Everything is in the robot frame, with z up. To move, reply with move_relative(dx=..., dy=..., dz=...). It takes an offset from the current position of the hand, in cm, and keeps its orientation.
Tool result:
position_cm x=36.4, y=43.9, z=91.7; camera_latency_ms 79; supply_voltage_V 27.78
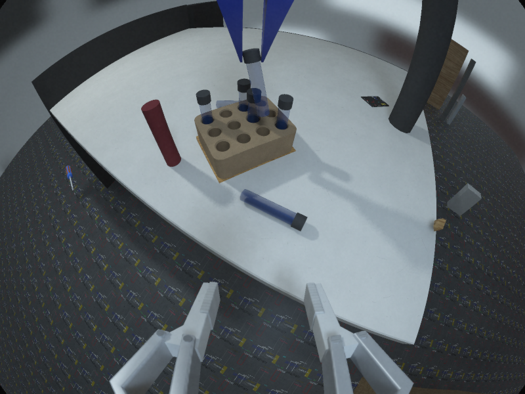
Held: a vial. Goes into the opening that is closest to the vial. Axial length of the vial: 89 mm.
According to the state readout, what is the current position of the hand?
x=36.4, y=43.9, z=91.7
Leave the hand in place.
move_relative(dx=0.0, dy=0.0, dz=0.0)
